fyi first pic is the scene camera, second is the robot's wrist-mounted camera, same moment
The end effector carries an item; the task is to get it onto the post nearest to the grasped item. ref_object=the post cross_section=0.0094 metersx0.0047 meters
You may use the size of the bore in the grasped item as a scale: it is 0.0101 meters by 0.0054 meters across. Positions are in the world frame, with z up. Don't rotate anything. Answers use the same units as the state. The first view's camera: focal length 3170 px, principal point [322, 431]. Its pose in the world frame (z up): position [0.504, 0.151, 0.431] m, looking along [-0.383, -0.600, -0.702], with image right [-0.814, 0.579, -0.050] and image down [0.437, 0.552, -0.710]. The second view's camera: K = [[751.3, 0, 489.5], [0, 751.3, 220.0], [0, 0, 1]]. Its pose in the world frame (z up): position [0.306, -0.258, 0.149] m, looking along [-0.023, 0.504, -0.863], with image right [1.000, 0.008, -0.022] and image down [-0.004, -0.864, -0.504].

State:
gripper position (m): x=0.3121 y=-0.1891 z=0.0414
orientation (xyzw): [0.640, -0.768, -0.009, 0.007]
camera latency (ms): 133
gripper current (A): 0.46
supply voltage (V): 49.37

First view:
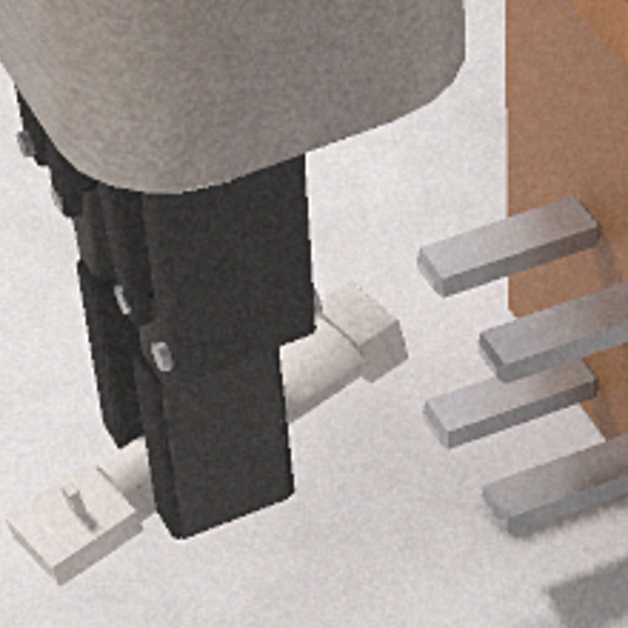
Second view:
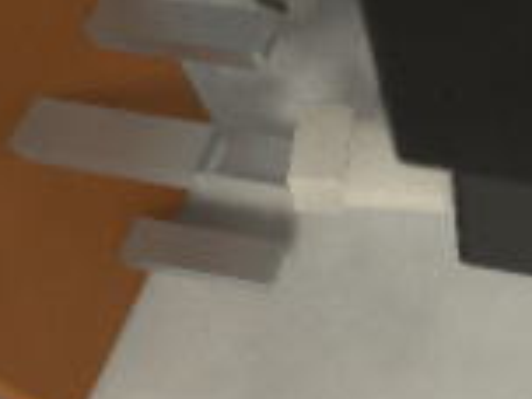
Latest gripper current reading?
0.46 A
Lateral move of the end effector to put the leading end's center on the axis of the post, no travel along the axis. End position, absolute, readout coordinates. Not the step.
x=0.3112 y=-0.1934 z=0.0438
